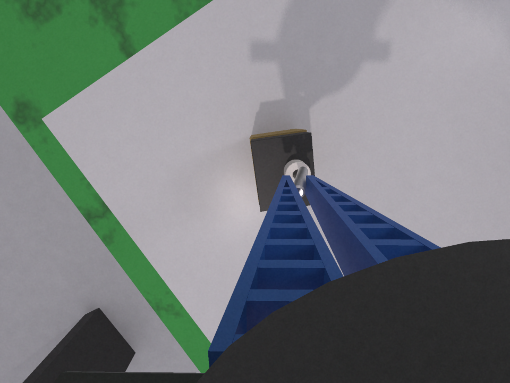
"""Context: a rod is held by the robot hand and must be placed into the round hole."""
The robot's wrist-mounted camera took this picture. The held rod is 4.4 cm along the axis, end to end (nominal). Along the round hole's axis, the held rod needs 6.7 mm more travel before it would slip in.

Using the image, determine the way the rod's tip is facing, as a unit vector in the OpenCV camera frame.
[0.23, -0.30, 0.92]

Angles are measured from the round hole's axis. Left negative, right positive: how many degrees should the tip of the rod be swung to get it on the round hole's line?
-13°

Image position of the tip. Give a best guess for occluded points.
[303, 171]

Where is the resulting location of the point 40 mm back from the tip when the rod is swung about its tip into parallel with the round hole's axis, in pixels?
[316, 185]

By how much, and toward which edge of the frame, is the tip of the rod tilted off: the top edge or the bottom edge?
4° toward the top edge

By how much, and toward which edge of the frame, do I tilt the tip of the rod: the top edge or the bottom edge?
4° toward the bottom edge

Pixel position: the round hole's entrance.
[298, 174]

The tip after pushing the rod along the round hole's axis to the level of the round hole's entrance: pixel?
[301, 169]

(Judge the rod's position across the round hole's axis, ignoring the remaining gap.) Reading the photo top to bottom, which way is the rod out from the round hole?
Toward the top

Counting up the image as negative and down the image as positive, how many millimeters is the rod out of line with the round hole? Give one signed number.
-3.7 mm
